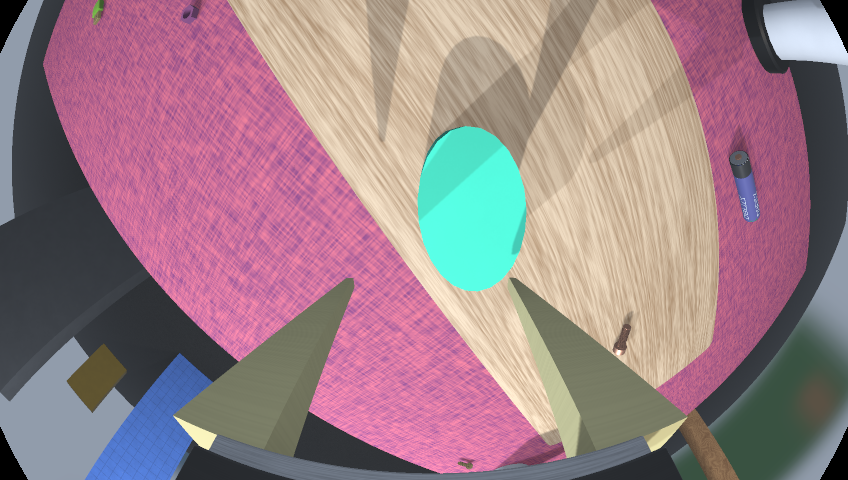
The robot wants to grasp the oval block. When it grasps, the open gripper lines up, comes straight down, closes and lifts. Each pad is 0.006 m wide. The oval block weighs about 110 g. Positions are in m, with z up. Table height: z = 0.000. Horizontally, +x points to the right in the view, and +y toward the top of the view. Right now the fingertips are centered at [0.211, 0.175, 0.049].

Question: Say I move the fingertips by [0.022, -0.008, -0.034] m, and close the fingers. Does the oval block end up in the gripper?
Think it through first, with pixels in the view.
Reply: Open fingertips: [406, 266] and [526, 265]
Their height above the table: 0.014 m
Way in: clear.
The fingers overlap it by 0.025 m from their tips.
They meet a corner or a slope.
That's too steep for friction to hold.
Answer: No
